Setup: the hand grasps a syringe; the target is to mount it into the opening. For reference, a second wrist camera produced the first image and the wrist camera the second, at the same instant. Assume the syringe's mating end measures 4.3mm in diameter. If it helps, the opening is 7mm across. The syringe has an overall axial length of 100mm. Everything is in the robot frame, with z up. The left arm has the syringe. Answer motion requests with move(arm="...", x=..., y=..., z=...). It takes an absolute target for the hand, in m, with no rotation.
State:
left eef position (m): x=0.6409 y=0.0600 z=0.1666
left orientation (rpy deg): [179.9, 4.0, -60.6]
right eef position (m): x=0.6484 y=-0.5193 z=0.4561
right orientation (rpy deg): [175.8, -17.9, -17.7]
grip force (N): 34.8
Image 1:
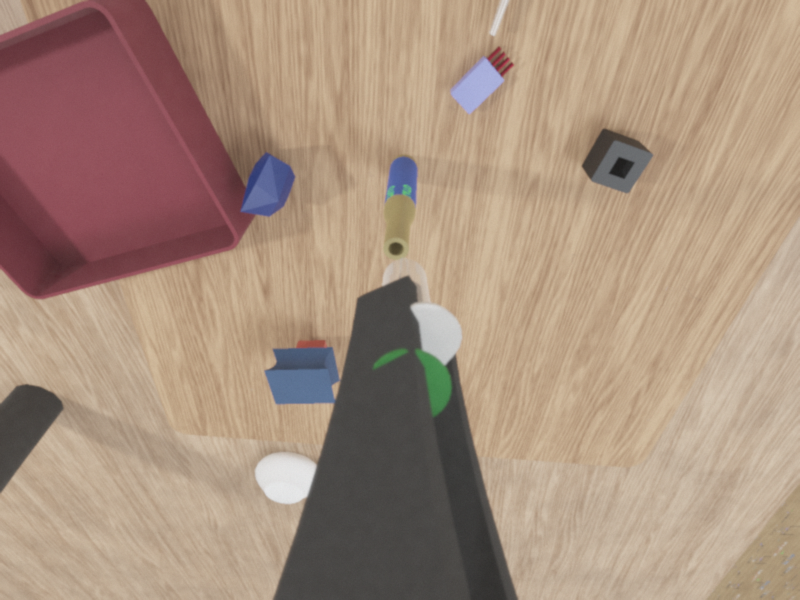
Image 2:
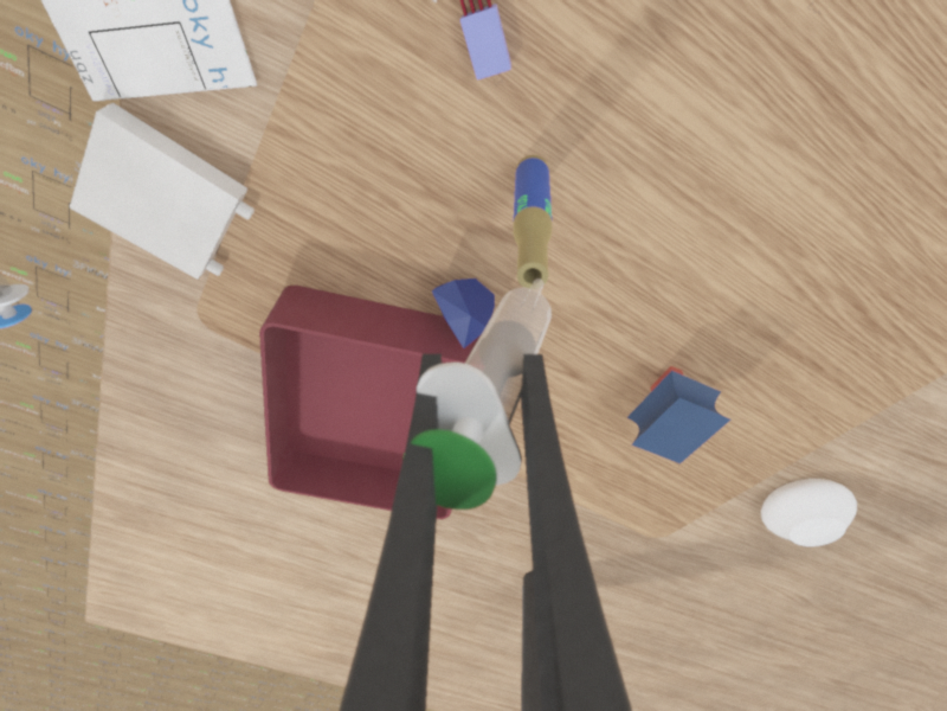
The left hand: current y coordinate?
0.0600 m
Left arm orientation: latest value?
[179.9, 4.0, -60.6]
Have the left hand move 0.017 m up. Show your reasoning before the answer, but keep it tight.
Now at x=0.6409 y=0.0600 z=0.1666
Move by x=0.0000 y=0.0000 z=0.0170
x: 0.6409 + 0.0000 = 0.6409
y: 0.0600 + 0.0000 = 0.0600
z: 0.1666 + 0.0170 = 0.1836
Answer: move(arm="left", x=0.6409, y=0.0600, z=0.1836)
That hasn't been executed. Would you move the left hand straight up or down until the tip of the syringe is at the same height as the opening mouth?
move(arm="left", x=0.6409, y=0.0600, z=0.1567)
